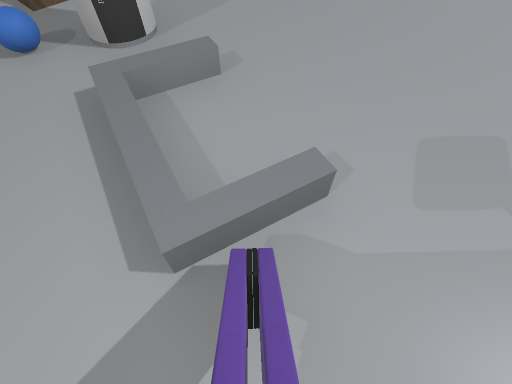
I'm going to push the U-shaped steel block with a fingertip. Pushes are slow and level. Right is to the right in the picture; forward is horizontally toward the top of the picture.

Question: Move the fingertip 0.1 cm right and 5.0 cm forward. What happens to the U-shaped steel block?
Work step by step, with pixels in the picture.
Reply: The push goes from (252, 272) to (254, 183).
In the picture, it goes mostly up.
The center of mass is at (173, 132).
The push's line passes right of the center of mass.
Pushing up, right of the center of mass, turns it counterclockwise.
Answer: It slides, and turns counterclockwise by about 10° (seen from above).

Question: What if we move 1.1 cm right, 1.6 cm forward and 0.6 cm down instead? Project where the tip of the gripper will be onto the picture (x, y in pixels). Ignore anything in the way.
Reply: (274, 245)
